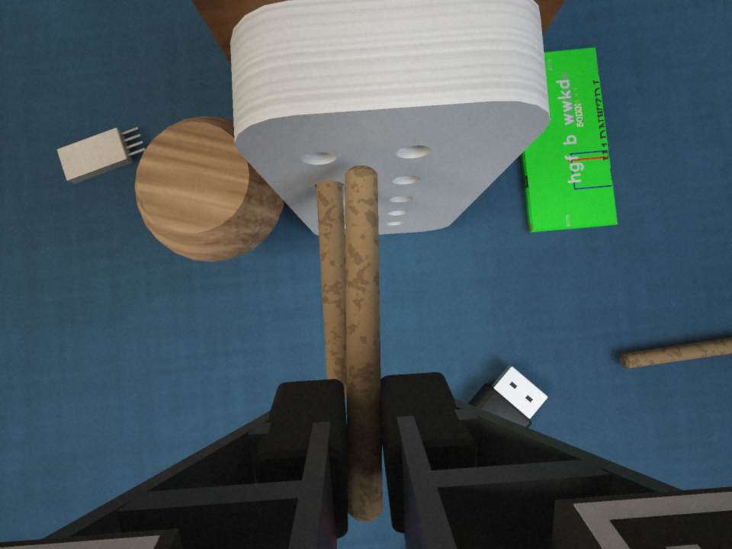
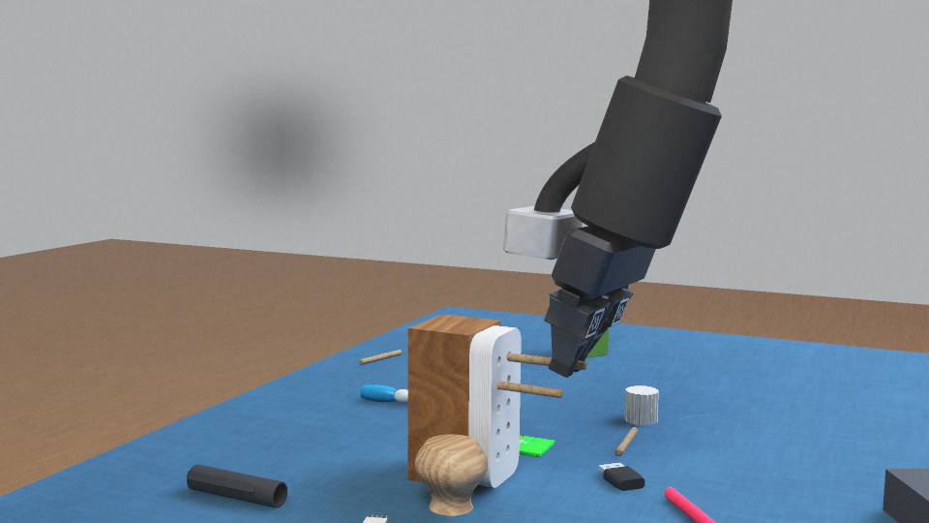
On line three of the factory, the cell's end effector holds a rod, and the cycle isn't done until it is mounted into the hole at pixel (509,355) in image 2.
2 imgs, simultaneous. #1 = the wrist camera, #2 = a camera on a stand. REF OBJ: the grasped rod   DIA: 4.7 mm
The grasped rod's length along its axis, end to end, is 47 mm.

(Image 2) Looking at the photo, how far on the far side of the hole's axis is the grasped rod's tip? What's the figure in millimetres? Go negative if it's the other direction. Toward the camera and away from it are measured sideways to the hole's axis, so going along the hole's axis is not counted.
-7.7
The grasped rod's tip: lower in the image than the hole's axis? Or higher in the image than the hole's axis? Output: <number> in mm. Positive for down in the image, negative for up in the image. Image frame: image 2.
1.0
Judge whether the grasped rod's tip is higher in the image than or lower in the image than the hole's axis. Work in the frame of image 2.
lower
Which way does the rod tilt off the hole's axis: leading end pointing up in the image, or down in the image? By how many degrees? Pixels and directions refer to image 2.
0.7 deg down
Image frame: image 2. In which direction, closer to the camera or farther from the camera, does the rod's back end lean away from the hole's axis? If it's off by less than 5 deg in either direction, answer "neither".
neither
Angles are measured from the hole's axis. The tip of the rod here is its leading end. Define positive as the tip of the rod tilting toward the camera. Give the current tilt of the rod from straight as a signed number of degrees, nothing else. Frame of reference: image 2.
-3.1
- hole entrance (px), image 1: (413, 152)
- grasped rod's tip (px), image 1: (361, 169)
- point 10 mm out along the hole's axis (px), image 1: (418, 219)
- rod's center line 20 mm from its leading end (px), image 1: (362, 309)
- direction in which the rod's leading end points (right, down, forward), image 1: [-0.01, -1.00, 0.09]
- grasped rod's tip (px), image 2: (507, 356)
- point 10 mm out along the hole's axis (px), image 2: (525, 357)
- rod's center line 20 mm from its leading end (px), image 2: (540, 360)
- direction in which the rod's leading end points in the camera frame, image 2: [-0.88, -0.06, 0.48]
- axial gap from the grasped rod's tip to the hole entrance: 2.4 mm
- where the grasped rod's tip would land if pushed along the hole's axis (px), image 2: (503, 356)
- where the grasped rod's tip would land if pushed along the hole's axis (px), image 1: (360, 153)
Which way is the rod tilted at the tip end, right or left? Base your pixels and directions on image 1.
Right
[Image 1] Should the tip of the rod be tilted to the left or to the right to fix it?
The tip should be tilted to the left.
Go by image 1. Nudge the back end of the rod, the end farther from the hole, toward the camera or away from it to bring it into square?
Away from it
